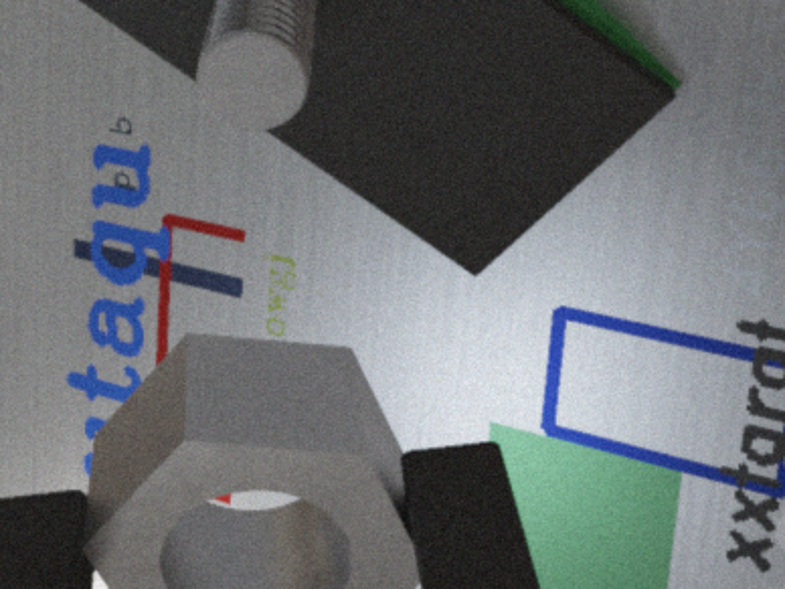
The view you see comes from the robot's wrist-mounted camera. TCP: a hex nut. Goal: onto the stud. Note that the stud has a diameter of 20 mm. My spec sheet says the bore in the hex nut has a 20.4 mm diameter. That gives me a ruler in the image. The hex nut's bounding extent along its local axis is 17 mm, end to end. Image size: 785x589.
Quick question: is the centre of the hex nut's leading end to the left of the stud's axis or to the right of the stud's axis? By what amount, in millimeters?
7.4 mm right

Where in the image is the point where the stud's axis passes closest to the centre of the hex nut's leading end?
[193, 408]

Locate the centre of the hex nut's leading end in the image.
[251, 446]

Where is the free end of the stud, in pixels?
[251, 84]

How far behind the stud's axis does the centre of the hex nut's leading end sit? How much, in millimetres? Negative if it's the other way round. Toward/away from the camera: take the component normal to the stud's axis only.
4.3

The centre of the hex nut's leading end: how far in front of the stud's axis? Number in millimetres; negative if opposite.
-4.3

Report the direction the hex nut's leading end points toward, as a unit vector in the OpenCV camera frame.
[0.00, -0.44, 0.90]

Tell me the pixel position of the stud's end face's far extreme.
[245, 128]

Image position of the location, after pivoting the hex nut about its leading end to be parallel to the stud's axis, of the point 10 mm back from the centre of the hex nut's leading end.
[244, 512]

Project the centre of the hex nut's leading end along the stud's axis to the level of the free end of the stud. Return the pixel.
[291, 112]

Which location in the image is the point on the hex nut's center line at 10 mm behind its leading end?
[254, 511]

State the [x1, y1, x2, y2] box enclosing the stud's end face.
[199, 36, 304, 129]

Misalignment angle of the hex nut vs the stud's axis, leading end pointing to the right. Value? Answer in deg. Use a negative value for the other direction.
-6

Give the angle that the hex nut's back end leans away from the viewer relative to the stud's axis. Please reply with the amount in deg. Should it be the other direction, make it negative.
-2

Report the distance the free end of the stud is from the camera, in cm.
21.6 cm
